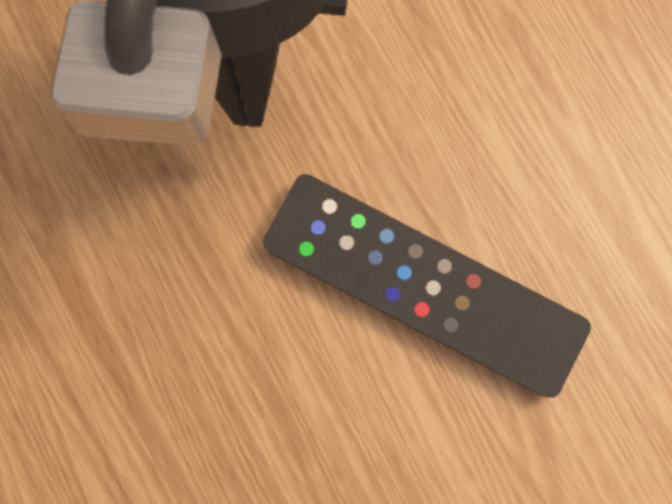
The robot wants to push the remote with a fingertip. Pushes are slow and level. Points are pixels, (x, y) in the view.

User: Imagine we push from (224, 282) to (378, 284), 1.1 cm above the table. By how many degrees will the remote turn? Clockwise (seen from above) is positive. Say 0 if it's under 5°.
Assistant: 13
